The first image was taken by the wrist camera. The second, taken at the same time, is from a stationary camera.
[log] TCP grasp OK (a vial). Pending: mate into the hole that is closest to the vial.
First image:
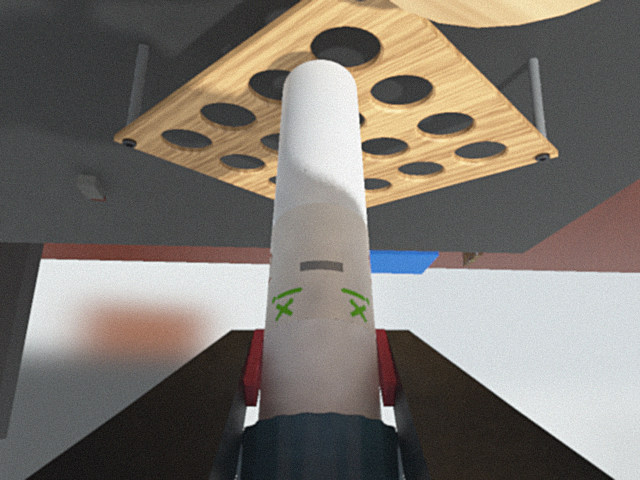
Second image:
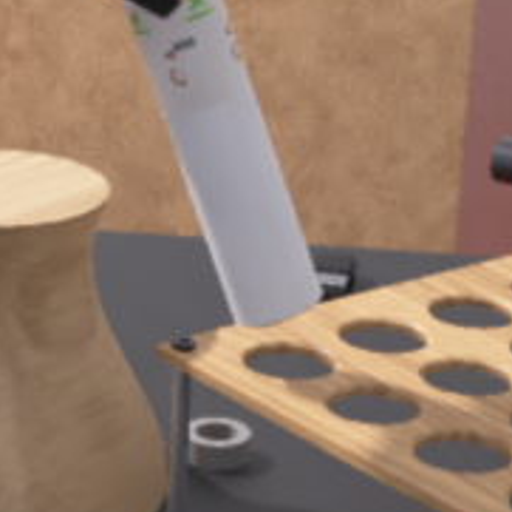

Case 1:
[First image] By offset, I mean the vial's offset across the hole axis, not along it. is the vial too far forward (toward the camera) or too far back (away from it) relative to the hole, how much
too far forward, 3 mm

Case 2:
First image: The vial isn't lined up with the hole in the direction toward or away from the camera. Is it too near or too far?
Too near

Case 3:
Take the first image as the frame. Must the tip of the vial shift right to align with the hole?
yes

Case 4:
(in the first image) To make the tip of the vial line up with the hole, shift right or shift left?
right

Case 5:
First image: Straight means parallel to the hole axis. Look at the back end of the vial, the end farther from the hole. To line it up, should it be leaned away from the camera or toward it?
Away

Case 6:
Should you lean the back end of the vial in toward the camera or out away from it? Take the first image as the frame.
away

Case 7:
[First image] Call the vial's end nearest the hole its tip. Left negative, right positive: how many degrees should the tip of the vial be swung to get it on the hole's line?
2°

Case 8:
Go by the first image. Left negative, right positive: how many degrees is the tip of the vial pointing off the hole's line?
-2°

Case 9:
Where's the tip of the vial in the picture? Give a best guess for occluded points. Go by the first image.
[320, 91]

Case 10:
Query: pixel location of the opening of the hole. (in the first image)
[345, 53]

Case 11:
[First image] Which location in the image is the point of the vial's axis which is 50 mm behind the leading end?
[320, 206]

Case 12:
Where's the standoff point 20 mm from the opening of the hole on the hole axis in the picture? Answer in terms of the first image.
[344, 104]

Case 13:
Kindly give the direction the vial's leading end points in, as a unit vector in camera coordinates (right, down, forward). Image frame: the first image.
[0.00, -0.79, 0.61]

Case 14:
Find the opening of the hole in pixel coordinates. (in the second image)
[290, 360]

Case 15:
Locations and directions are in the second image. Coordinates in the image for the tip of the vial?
[279, 310]

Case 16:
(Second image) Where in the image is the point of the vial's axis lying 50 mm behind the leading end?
[218, 133]

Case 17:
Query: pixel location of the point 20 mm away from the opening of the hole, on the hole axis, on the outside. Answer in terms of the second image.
[294, 290]

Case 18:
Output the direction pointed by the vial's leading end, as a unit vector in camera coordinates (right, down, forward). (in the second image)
[0.31, 0.92, 0.23]

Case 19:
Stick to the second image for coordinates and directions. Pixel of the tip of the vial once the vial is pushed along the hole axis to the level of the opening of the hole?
[276, 371]

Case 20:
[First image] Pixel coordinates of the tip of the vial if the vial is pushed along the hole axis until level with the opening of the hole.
[321, 46]

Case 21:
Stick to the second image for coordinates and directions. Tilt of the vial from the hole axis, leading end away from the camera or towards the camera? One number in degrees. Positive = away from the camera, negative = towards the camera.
-3

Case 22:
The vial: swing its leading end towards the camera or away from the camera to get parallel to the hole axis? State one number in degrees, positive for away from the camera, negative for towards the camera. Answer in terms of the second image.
3
